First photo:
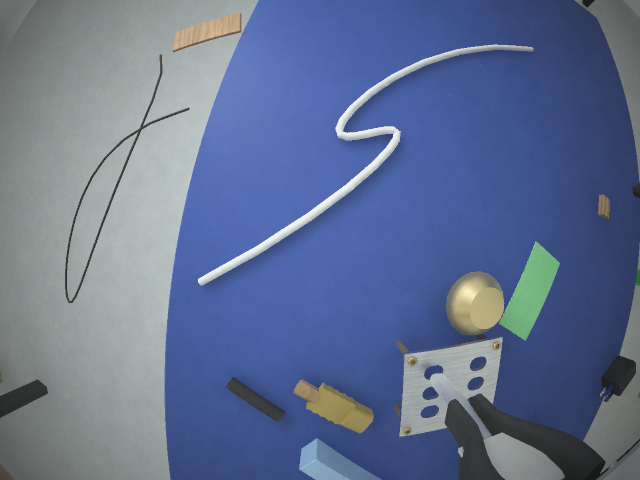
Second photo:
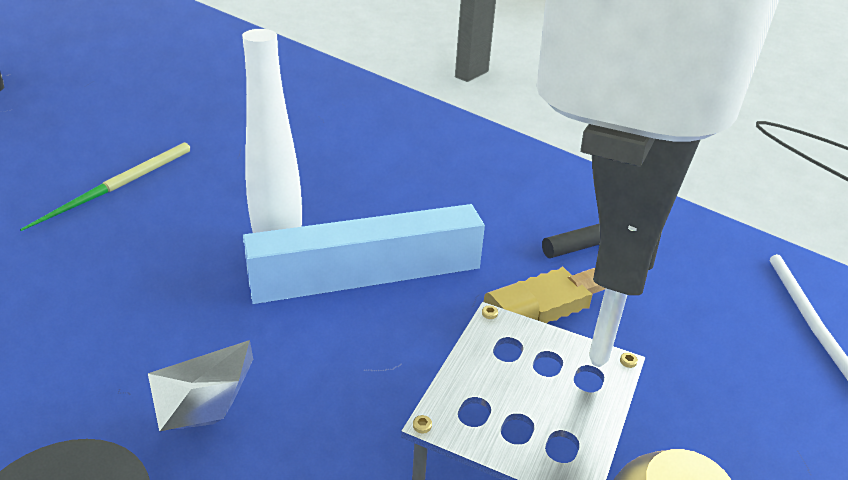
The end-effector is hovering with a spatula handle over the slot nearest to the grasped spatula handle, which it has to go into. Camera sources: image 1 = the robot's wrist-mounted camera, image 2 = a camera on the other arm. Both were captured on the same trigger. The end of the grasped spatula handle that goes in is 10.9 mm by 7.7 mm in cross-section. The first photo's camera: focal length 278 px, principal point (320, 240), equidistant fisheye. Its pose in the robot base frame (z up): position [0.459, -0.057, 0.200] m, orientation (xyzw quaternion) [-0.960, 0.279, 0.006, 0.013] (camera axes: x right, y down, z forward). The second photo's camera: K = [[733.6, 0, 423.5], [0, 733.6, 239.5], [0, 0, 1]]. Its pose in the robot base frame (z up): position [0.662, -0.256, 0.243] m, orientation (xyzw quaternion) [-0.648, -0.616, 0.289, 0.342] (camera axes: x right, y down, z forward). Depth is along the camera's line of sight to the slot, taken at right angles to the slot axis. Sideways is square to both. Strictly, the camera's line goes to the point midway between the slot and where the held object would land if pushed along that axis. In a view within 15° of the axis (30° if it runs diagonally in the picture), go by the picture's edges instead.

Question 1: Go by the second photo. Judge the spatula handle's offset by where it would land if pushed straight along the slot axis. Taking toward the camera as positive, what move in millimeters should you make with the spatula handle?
2 mm

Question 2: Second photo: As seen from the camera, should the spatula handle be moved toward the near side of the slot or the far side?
near

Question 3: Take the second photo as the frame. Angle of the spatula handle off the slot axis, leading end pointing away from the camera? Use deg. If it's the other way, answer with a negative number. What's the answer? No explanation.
0.0

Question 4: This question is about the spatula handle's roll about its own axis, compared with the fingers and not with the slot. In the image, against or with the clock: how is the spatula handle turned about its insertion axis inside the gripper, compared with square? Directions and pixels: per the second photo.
against the clock

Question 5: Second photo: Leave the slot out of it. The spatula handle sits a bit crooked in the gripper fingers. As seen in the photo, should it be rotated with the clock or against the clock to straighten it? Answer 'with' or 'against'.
with

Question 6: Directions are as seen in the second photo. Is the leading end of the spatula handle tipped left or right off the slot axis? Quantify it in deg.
0.0 degrees

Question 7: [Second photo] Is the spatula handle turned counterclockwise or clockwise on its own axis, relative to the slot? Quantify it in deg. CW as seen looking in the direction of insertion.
3.2 degrees counterclockwise

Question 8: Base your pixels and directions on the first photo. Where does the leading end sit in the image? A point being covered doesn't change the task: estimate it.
(435, 376)

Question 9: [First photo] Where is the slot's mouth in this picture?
(433, 372)

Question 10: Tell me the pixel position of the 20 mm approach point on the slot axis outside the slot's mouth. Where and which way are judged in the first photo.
(445, 385)

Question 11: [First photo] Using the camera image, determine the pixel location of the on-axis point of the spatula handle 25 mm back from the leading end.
(450, 394)

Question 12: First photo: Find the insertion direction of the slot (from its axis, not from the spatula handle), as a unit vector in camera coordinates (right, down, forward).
[0.02, 0.02, 1.00]

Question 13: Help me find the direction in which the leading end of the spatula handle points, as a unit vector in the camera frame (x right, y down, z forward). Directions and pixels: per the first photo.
[0.02, 0.02, 1.00]

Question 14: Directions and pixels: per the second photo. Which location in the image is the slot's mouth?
(589, 378)

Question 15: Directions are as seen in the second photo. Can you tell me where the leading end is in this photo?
(597, 360)

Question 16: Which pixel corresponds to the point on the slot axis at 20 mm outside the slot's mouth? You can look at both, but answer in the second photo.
(599, 341)

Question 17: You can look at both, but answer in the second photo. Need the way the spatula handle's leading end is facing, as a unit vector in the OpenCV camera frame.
[-0.05, 0.80, 0.60]

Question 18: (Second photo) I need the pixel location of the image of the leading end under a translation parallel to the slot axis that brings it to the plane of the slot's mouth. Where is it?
(593, 375)

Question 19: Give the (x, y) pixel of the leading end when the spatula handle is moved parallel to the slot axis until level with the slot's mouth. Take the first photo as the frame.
(430, 371)

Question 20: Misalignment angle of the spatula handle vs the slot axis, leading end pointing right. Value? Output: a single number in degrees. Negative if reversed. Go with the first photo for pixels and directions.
0.0

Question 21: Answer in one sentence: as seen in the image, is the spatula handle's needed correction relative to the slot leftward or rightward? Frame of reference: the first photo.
Its needed correction is rightward.

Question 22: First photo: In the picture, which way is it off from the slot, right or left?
left
